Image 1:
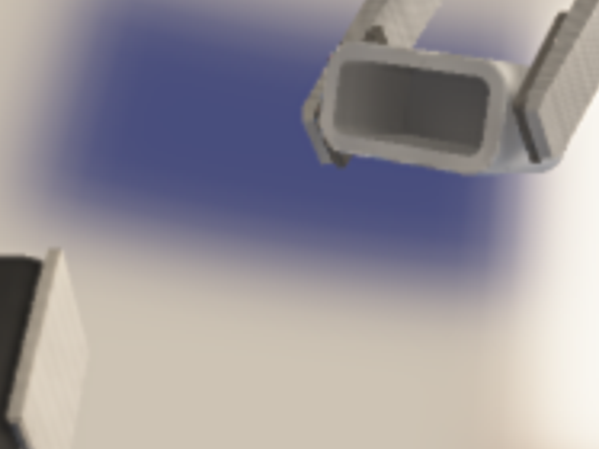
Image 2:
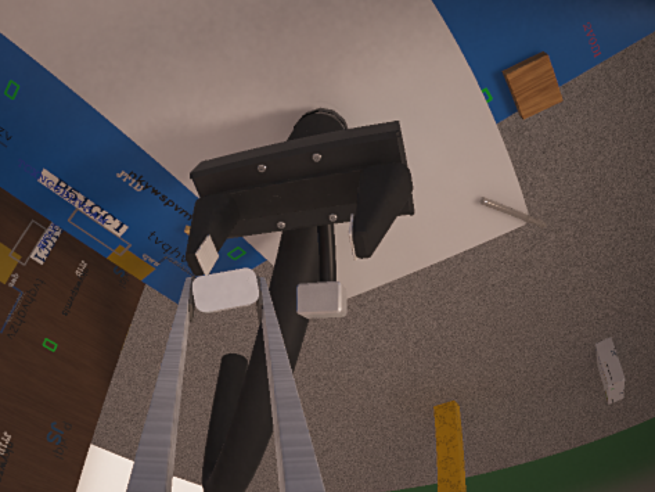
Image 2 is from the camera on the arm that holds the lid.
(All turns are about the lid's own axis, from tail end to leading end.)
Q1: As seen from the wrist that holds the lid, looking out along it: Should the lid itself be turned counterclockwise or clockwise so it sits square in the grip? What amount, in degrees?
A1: clockwise, 10°

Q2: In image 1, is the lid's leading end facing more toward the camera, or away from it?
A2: toward

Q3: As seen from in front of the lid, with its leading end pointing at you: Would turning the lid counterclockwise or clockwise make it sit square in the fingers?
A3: counterclockwise
